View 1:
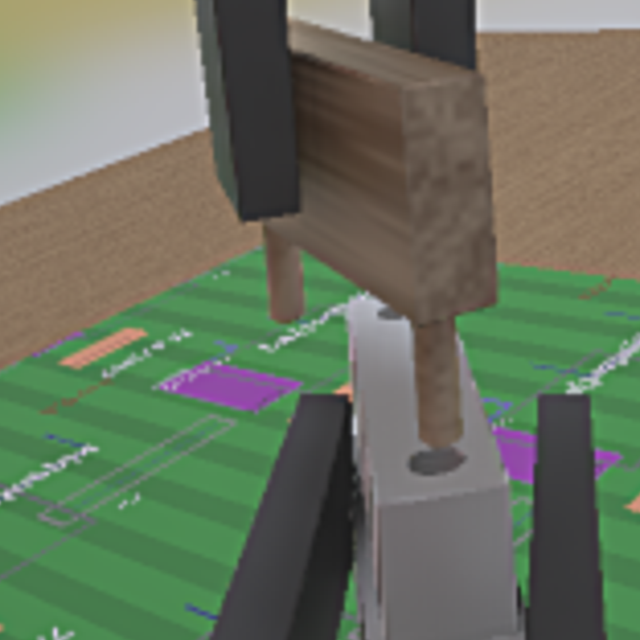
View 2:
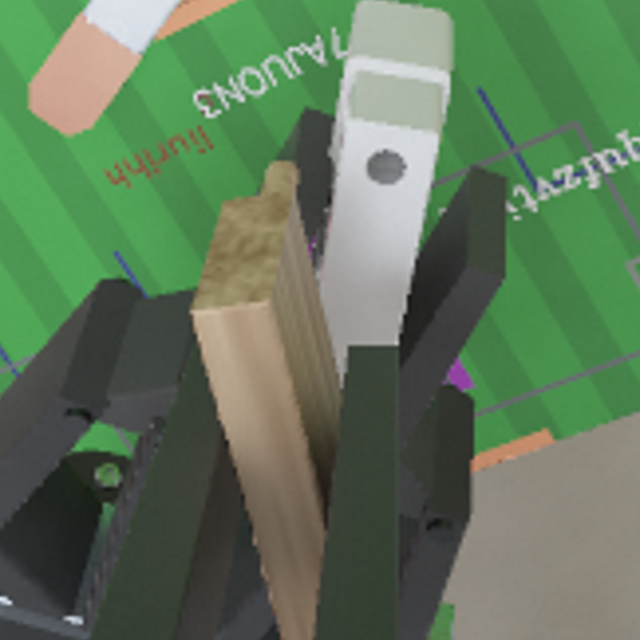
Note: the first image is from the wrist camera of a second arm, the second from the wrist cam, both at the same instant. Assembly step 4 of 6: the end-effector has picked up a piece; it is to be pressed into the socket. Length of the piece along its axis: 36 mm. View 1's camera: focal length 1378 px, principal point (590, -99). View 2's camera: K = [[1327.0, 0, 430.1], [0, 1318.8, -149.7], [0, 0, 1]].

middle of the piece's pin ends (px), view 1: (356, 372)
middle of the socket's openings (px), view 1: (414, 376)
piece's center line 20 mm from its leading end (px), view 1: (343, 191)
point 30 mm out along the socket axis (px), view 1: (396, 106)
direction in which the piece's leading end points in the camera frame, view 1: [0.06, 1.00, 0.08]
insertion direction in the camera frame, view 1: [0.06, 1.00, 0.08]
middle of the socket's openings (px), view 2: (362, 294)
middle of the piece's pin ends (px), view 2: (314, 299)
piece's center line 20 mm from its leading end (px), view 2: (297, 401)
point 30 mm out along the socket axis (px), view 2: (344, 454)
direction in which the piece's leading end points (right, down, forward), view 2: [0.02, -0.30, 0.95]
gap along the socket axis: 2 mm
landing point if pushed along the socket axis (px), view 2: (315, 292)
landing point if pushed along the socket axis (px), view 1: (357, 387)
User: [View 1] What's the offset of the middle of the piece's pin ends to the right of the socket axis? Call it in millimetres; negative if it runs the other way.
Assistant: -6
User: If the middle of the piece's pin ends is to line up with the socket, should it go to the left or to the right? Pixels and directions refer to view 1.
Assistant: right
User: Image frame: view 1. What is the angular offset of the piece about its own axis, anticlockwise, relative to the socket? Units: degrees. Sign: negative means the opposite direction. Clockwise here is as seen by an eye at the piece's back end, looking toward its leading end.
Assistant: +20
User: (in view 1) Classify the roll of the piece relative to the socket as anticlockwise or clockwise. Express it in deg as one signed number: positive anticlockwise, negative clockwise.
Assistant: +20
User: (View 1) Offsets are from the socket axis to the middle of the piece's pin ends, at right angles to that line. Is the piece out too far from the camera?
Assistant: No
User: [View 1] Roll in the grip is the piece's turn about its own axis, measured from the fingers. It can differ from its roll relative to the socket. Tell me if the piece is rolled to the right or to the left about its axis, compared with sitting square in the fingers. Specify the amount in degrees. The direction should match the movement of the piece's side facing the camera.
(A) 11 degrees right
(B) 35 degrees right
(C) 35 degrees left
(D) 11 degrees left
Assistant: A
